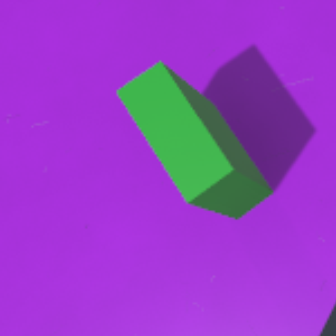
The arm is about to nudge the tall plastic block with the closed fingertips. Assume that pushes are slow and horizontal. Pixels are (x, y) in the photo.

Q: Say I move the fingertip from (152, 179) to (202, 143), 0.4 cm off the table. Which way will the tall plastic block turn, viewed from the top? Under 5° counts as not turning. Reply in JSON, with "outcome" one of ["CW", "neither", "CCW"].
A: {"outcome": "CW"}
